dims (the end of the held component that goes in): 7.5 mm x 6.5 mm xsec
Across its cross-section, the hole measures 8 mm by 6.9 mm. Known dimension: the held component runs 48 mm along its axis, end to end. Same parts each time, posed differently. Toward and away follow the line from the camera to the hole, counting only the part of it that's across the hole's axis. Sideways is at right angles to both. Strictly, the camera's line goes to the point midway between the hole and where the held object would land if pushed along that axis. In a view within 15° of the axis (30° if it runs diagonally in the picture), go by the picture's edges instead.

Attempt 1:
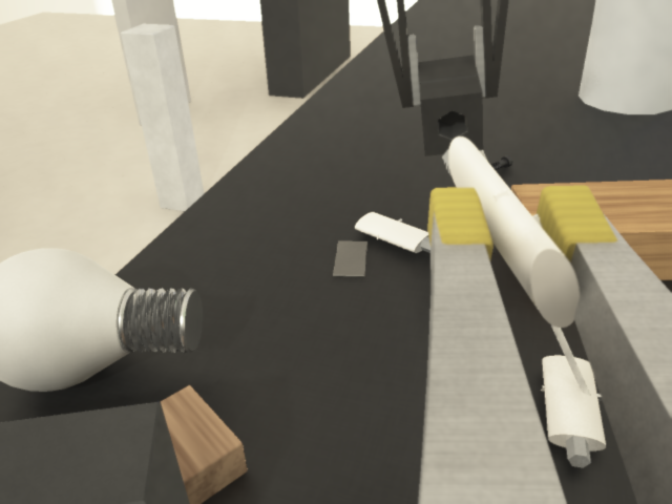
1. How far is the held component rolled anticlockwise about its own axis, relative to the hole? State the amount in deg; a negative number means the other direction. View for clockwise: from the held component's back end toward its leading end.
15
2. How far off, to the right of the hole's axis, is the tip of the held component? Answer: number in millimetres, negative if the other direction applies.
0

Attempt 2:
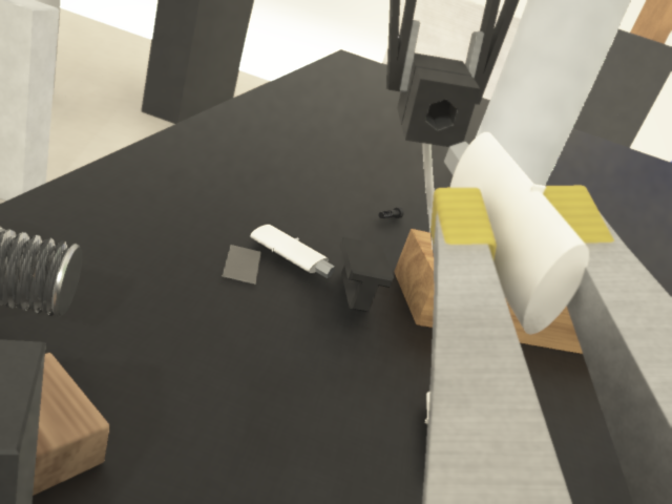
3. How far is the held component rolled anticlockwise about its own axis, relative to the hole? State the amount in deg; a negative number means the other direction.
-5
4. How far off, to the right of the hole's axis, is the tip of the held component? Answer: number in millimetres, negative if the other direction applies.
0

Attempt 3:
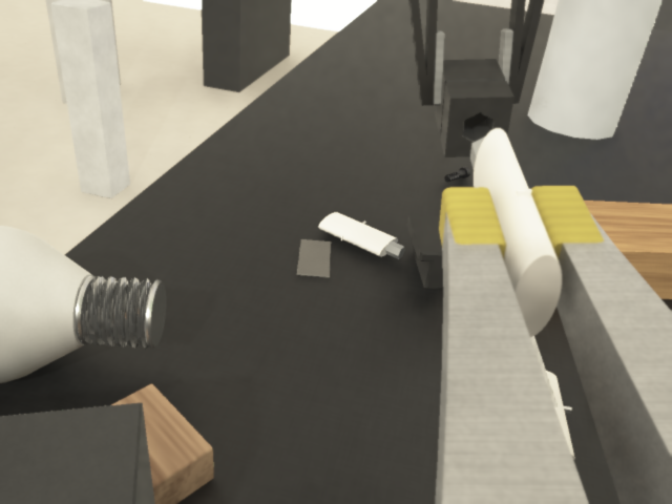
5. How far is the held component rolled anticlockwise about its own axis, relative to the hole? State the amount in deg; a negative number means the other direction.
0
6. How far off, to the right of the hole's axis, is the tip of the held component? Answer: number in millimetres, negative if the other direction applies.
0

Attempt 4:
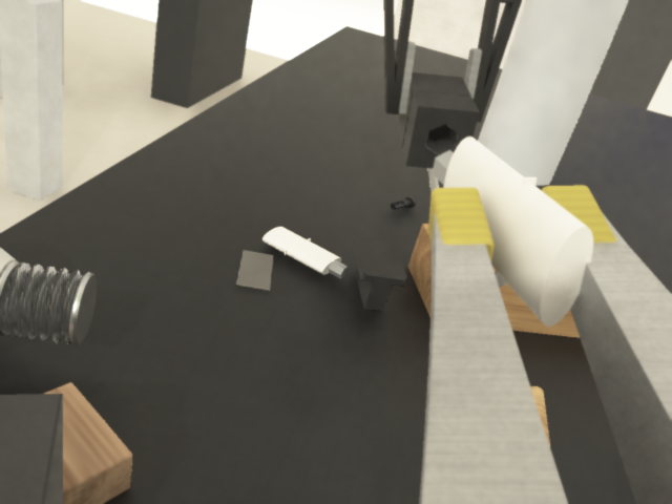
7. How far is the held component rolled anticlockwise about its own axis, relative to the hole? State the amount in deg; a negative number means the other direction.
-1
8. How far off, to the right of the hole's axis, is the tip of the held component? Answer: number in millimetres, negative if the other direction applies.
-1
